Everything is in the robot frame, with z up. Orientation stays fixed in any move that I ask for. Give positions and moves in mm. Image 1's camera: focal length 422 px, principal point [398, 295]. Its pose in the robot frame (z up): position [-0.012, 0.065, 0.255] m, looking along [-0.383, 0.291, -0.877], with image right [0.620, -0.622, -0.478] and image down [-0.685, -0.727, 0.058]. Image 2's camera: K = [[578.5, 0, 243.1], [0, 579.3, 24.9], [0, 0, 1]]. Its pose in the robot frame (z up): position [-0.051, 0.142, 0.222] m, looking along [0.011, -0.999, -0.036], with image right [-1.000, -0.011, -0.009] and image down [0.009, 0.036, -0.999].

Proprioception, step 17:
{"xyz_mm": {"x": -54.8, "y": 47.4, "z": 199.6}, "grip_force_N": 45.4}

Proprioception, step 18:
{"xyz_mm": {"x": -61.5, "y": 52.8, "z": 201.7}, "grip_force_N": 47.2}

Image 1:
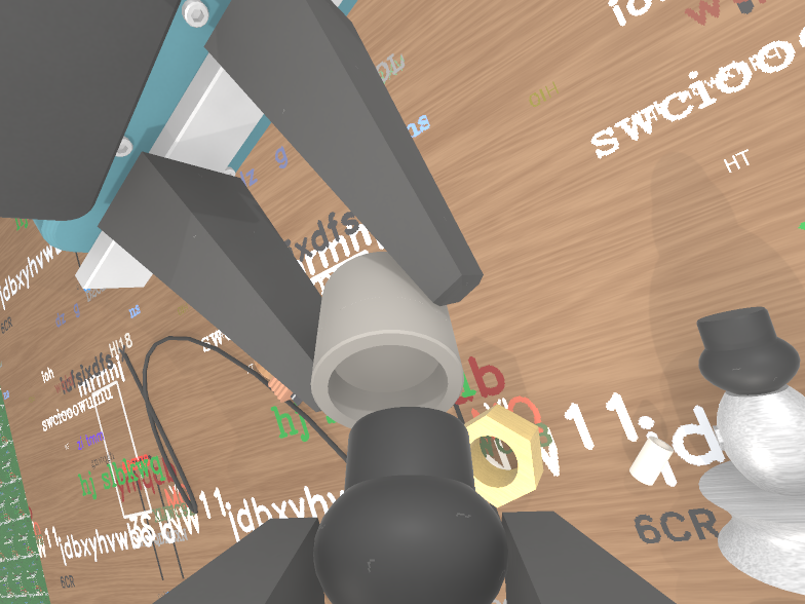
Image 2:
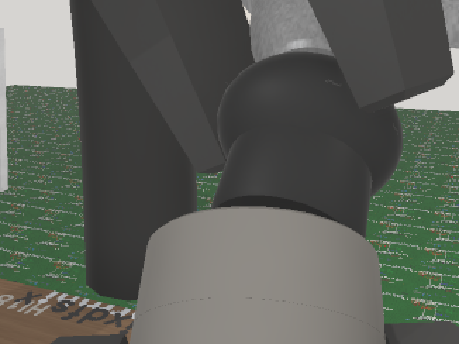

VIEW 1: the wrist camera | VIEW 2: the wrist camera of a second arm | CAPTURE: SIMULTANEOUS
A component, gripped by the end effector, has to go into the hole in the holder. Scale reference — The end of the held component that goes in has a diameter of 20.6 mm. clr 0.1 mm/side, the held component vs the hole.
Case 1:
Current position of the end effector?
{"x": -61.5, "y": 52.8, "z": 201.7}
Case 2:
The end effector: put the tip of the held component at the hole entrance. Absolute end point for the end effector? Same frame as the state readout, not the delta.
{"x": -58.5, "y": 60.6, "z": 202.8}
